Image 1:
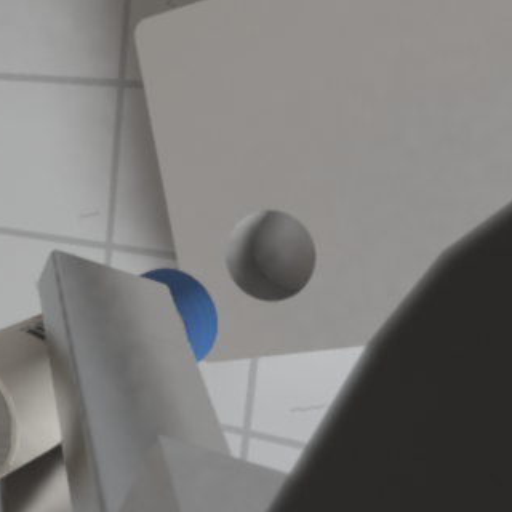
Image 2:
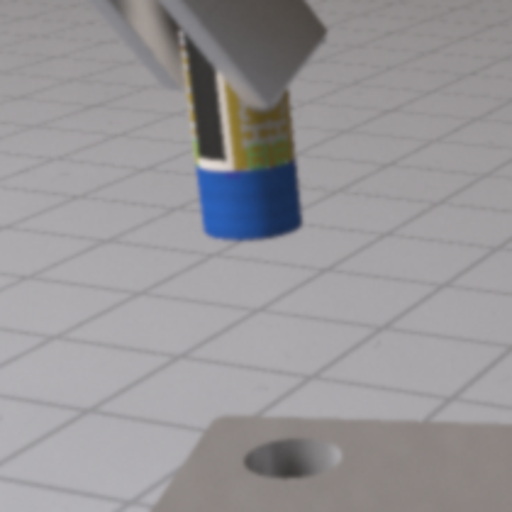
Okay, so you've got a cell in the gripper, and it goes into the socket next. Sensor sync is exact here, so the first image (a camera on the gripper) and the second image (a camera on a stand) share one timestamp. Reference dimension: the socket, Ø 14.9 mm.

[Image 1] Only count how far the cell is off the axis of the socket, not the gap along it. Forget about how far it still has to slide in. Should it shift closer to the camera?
Yes
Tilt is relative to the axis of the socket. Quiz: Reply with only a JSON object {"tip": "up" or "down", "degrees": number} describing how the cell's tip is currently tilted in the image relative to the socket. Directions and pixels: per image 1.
{"tip": "up", "degrees": 2}
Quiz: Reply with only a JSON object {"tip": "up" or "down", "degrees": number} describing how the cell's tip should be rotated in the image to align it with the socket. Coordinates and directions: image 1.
{"tip": "down", "degrees": 2}
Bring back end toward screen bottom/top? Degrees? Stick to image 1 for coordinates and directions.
Toward screen top, 2°
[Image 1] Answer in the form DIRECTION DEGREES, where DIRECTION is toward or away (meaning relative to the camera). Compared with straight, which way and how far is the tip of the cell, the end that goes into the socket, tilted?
toward 2
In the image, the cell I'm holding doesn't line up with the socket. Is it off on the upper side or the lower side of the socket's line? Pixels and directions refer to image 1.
lower
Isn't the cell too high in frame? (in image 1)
No
